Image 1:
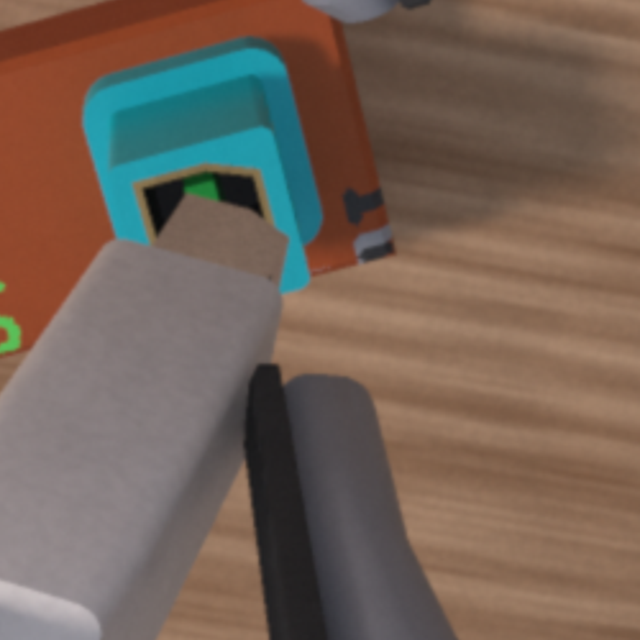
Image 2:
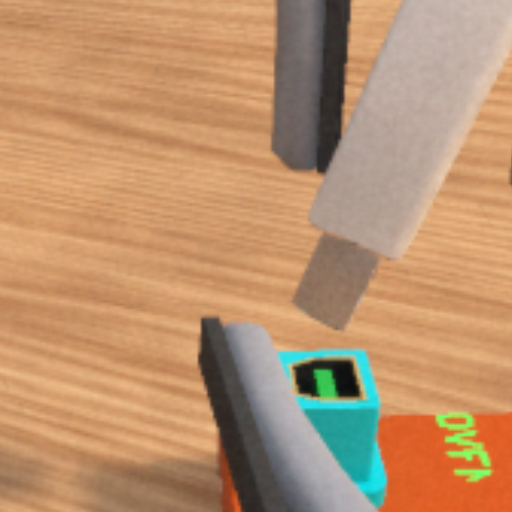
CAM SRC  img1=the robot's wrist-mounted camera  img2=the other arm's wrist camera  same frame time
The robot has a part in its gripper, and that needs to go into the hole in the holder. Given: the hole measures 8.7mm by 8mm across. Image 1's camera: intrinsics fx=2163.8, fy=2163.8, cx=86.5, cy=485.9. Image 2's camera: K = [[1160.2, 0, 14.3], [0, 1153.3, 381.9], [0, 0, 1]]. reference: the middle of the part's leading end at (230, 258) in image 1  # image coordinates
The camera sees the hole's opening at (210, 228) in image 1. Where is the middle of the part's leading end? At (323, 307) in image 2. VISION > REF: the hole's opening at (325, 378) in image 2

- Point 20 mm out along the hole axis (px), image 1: (222, 337)
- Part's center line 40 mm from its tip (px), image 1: (32, 595)
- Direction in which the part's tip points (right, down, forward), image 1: [0.31, -0.52, 0.79]
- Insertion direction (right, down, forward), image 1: [0.01, -0.46, 0.89]
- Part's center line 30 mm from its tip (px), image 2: (428, 86)
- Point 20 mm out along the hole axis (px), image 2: (336, 250)
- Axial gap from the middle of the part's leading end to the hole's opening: 13 mm
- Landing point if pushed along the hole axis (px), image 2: (316, 390)
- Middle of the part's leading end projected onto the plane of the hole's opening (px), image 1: (222, 191)
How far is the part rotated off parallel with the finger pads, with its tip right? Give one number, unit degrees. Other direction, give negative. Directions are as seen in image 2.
-18
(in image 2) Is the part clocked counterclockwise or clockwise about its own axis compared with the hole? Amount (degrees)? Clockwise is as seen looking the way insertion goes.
Clockwise, 25°
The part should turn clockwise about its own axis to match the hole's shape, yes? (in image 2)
No
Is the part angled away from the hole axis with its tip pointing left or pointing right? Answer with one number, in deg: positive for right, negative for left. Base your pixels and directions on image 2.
-18
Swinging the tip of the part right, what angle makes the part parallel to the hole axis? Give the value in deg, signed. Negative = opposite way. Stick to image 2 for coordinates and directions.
+18
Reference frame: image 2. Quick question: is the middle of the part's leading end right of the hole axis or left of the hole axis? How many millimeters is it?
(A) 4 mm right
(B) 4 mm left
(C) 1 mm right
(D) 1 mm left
D
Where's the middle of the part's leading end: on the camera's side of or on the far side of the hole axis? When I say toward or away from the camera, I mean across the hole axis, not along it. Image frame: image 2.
Camera's side
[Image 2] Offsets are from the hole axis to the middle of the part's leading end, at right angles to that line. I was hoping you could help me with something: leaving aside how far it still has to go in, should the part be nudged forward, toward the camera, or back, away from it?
back
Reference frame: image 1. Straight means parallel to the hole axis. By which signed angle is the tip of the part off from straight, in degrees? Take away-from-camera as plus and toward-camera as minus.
-4°
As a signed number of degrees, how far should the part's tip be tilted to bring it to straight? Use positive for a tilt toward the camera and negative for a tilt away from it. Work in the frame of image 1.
-4°
